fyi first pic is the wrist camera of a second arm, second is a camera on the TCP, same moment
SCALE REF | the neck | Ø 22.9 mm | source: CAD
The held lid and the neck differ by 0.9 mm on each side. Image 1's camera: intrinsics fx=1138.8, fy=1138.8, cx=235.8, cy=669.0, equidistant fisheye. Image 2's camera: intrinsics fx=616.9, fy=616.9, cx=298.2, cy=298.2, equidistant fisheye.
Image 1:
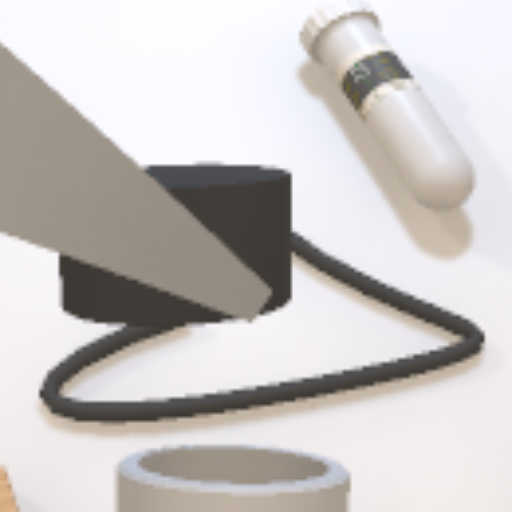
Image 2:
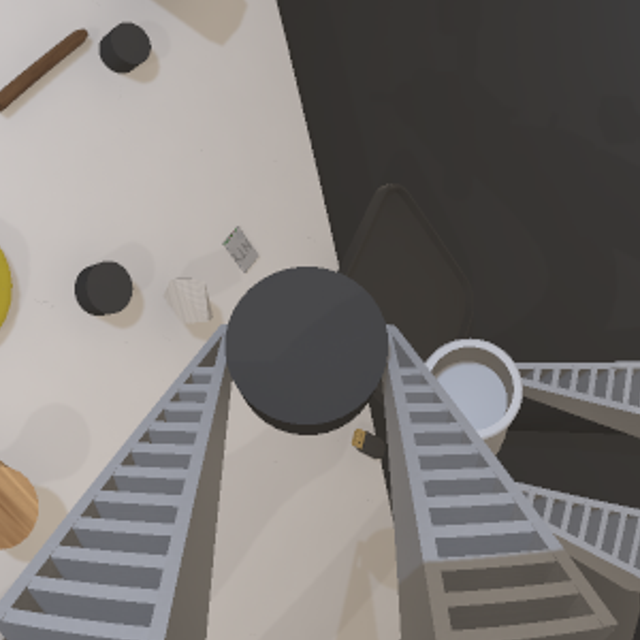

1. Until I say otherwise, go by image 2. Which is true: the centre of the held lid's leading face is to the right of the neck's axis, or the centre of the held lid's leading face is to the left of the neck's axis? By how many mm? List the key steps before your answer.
Leading end at (307, 363), neck at (470, 387)
Gap along the axis ≈ 14.4 mm
Pushed straight on, it lands at (317, 385)
Its miss has a component of 153.8 px to the left
Scale that way ≈ 4.67 px/mm
Offset = 153.8 / 4.67 = 32.9 mm
Answer: left, 32.9 mm
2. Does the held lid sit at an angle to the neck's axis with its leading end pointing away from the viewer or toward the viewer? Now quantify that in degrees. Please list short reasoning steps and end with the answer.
Leading end at (307, 363)
10 mm back along its center line: (306, 351)
If it were straight, that would be at (299, 346)
The difference has a component of 5.3 px toward the viewer
At about 5.19 px/mm, that's 5.3 / 5.19 = 1.0 mm
Its rear end leans asin(1.0 / 10) = 6° that way, so its leading end points away from the viewer
Answer: away, 6°
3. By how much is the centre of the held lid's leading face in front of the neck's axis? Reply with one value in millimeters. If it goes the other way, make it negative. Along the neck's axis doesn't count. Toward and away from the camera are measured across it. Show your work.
Image 2: leading end at (307, 363), neck at (470, 387)
Image 1: leading end at (176, 300), neck at (233, 464)
Let g be the gap along the axis, d the offset away from image 2's camera, and s the offset to the right in image 2
s ≈ -33.0 mm
In image 2 it looks -5.8 mm out along the axis: 0.3 g + 0.87 d + 0.39 s = -5.8
In image 1 it looks 20.2 mm out along the axis: 0.98 g + 0.06 d - 0.18 s = 20.2
Solving: g = 14.4 mm, d = 3.2 mm
Answer: -3.2
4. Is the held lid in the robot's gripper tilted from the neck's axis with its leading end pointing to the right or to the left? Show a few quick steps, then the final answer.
Leading end at (307, 363)
10 mm back along its center line: (306, 351)
If it were straight, that would be at (299, 346)
The difference has a component of 7.6 px to the right
At about 5.5 px/mm, that's 7.6 / 5.5 = 1.4 mm
Its rear end leans asin(1.4 / 10) = 8° that way, so its leading end points to the left
Answer: left
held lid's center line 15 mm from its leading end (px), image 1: (172, 180)
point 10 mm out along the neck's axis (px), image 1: (236, 362)
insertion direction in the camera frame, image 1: [-0.03, 0.93, 0.36]
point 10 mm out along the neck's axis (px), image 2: (475, 373)
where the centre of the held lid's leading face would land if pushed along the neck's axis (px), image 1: (174, 414)
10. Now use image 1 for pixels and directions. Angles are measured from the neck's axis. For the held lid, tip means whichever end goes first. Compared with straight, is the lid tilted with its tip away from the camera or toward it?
It's tilted with its tip away from the camera.
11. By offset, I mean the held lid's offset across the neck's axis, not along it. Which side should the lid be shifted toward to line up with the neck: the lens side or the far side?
the lens side
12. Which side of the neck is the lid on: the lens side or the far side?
the far side
